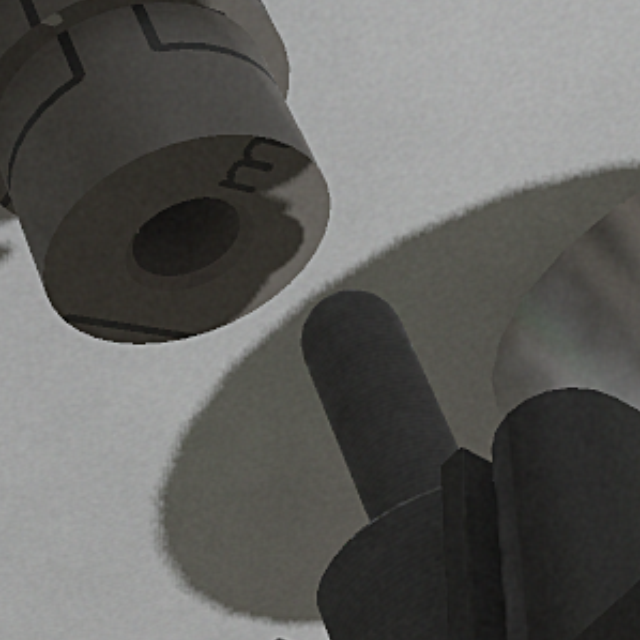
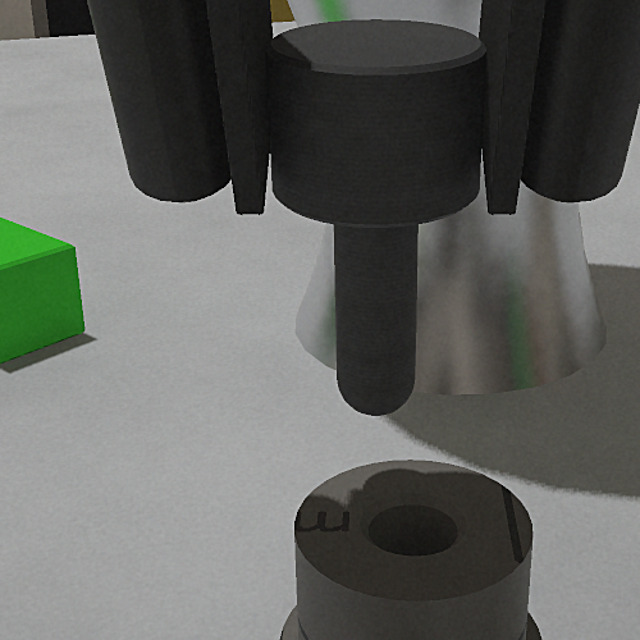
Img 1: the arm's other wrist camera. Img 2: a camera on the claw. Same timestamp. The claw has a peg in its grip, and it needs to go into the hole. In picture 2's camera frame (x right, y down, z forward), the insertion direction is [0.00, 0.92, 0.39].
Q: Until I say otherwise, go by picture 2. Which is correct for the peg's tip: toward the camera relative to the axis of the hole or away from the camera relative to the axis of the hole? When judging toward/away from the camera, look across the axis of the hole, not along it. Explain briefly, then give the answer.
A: Picture 2: tip at [376, 409], hole at [413, 523]
Picture 1: tip at [337, 304], hole at [190, 245]
Let g be the gap along the axis, d the offset away from picture 2's camera, and s the offset to the right in picture 2
s ≈ -3.8 mm
In picture 2 it looks 11.3 mm out along the axis: 0.82 g + 0.58 d + 0.01 s = 11.3
In picture 1 it looks 8.5 mm across the axis (right is positive): 0.66 d - 0.75 s = 8.5
Solving: g = 7.8 mm, d = 8.6 mm
Final answer: away

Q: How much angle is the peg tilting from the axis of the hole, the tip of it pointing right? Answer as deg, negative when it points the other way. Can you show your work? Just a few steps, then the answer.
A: Tip at [376, 409]
30 mm back along its center line: [375, 124]
If it were straight, that would be at [376, 119]
The difference has a component of 0.3 px right
At about 11.11 px/mm, that's 0.3 / 11.11 = 0.0 mm
Its tail end leans asin(0.0 / 30) = 0° that way
Final answer: 0

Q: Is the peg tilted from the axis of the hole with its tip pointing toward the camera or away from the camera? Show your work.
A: Tip at [376, 409]
30 mm back along its center line: [375, 124]
If it were straight, that would be at [376, 119]
The difference has a component of 4.8 px toward the camera
At about 2.63 px/mm, that's 4.8 / 2.63 = 1.8 mm
Its tail end leans asin(1.8 / 30) = 3° that way, so its tip points away from the camera
Final answer: away
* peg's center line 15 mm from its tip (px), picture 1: [402, 456]
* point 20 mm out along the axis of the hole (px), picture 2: [416, 337]
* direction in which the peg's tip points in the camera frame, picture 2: [0.00, 0.89, 0.45]
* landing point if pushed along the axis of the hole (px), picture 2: [376, 474]
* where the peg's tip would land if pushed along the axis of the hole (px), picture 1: [301, 231]

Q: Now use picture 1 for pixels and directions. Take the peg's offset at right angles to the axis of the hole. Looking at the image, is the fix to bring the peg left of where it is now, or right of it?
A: The fix is to bring it left.

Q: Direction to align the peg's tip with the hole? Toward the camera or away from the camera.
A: toward

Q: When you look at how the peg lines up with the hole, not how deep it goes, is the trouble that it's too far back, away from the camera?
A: Yes
